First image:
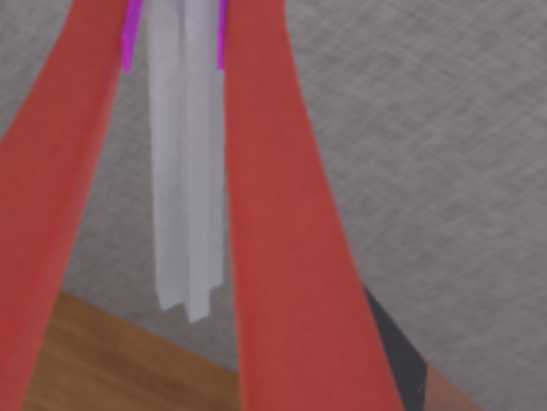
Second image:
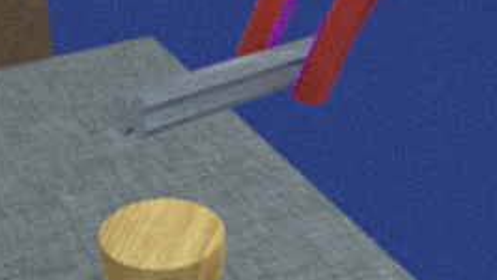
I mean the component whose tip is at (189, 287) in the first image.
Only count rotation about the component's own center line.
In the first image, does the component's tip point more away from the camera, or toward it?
away
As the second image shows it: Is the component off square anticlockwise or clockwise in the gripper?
clockwise
